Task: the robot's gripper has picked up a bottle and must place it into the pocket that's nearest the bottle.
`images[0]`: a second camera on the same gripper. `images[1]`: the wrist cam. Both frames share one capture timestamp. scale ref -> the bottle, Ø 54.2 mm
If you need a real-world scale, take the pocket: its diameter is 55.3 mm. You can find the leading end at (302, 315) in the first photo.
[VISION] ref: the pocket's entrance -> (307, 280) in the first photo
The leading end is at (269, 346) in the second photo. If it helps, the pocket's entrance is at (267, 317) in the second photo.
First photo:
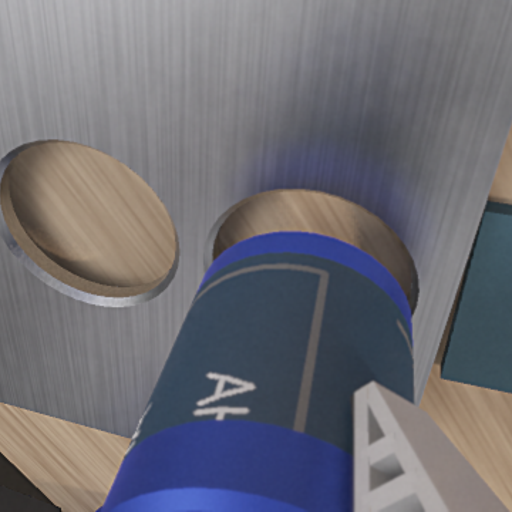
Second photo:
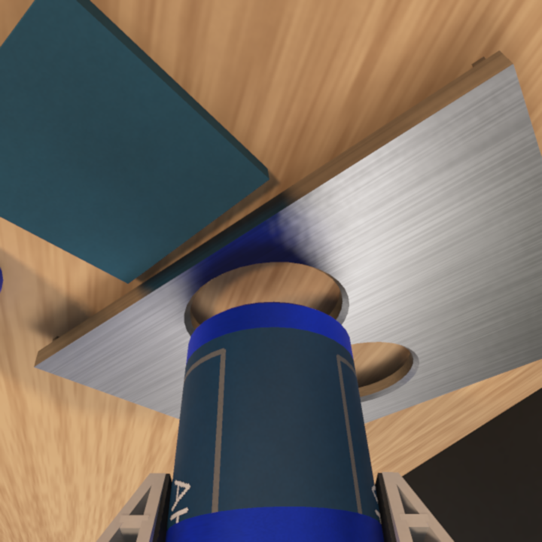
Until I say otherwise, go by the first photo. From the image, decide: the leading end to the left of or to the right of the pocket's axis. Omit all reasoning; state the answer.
right

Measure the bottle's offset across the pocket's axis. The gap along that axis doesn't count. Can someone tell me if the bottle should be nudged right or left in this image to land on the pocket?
It should be nudged left.

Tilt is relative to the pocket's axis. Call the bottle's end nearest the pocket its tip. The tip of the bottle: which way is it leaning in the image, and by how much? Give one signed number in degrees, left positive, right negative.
3°

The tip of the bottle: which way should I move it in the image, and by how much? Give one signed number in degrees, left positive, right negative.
-3°

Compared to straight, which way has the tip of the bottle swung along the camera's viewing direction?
Away from the camera
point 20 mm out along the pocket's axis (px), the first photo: (291, 334)
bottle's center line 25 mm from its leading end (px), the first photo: (287, 392)
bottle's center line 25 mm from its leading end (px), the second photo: (271, 418)
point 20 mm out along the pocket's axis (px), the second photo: (274, 367)
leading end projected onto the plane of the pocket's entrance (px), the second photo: (265, 316)
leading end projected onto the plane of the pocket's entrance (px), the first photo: (312, 282)

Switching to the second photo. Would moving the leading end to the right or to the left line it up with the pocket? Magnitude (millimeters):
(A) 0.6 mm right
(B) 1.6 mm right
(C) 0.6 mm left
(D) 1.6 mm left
A

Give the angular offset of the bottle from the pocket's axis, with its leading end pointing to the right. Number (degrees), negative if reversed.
5

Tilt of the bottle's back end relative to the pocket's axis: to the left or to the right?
left

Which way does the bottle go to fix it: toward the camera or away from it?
Away from the camera, 1.3 mm.
